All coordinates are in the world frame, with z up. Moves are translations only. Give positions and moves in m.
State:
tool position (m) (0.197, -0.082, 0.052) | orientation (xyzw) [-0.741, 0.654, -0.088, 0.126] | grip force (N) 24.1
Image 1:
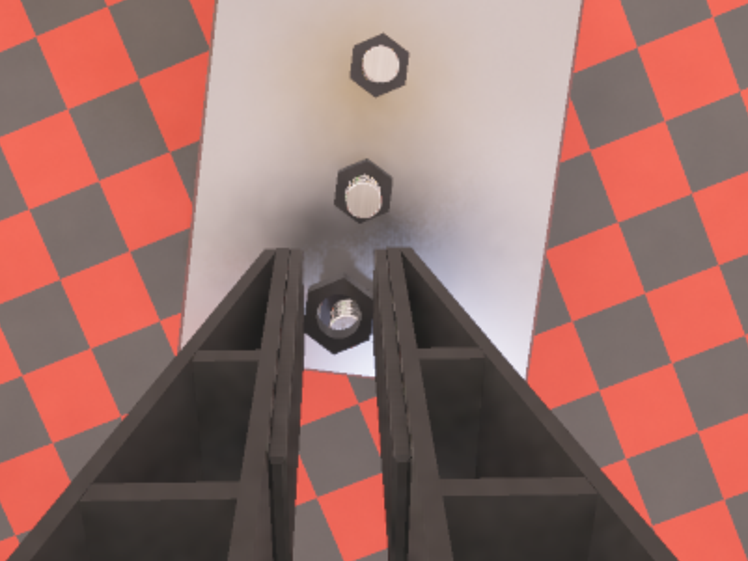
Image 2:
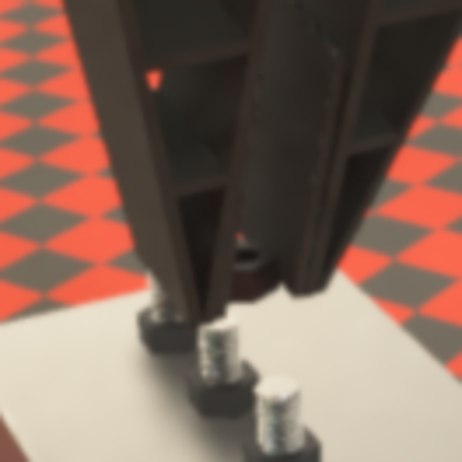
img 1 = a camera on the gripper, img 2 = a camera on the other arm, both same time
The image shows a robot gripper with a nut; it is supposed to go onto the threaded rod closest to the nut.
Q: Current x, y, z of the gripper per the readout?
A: (0.197, -0.082, 0.052)
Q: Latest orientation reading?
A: [-0.741, 0.654, -0.088, 0.126]
